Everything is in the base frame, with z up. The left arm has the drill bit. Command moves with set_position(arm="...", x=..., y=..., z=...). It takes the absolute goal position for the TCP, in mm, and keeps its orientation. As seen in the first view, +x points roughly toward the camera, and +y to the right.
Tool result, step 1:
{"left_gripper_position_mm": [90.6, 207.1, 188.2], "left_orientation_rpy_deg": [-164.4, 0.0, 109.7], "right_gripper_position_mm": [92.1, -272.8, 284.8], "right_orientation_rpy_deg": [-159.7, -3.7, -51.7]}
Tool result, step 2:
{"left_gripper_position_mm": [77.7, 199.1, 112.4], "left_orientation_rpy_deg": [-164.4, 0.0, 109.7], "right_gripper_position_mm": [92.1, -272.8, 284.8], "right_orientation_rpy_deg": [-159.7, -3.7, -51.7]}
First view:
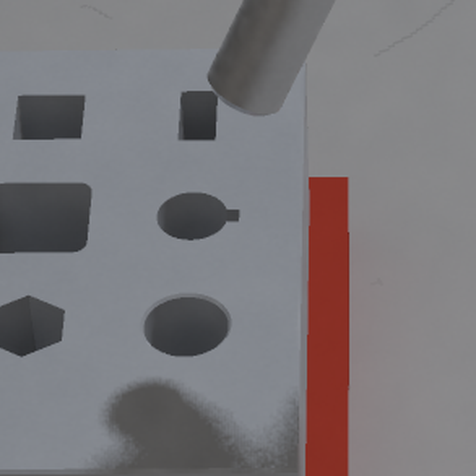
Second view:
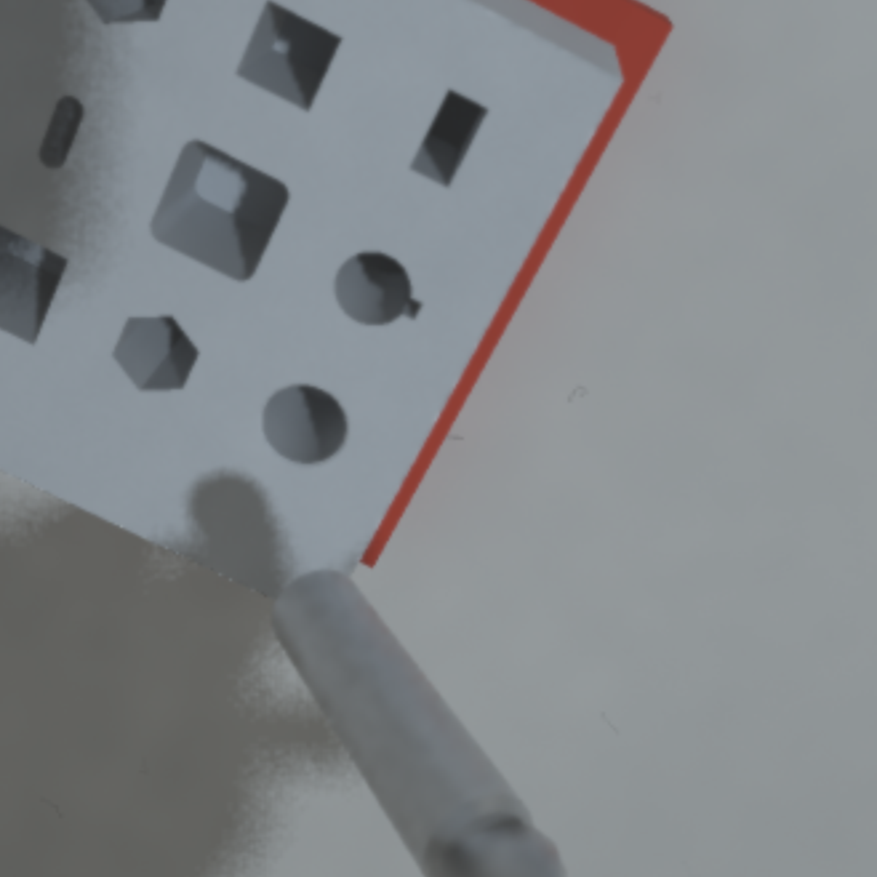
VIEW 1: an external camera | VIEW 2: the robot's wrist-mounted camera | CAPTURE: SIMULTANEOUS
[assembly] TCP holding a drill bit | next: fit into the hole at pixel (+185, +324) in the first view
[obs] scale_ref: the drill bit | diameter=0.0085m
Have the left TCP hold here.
set_position(arm="left", x=77.7, y=199.1, z=112.4)

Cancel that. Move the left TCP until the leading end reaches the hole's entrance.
set_position(arm="left", x=77.0, y=191.6, z=79.1)

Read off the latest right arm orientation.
[-159.7, -3.7, -51.7]

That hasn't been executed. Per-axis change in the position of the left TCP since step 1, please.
[-12.9, -8.0, -75.8]
